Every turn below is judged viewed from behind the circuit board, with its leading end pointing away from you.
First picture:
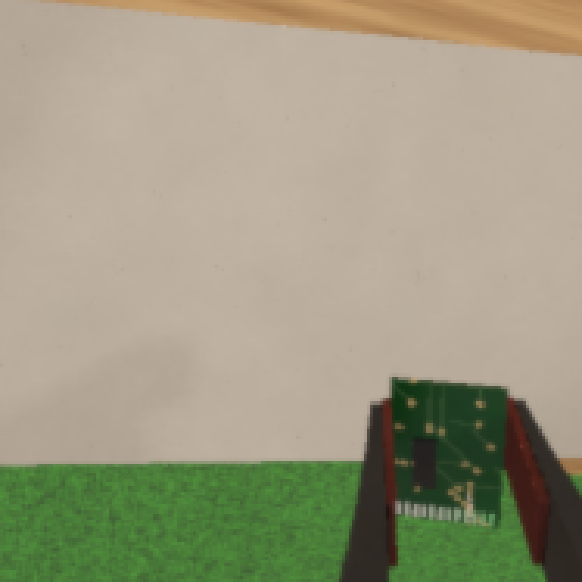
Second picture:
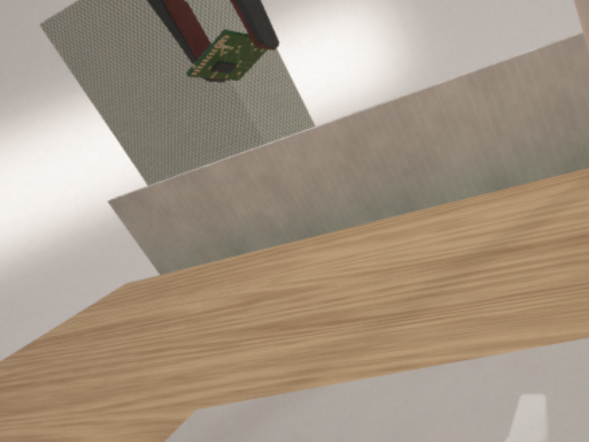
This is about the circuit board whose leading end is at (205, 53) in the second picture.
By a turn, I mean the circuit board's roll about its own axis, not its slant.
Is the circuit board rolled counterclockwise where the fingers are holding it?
No
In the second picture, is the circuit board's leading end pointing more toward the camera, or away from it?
Toward
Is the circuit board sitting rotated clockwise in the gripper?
Yes
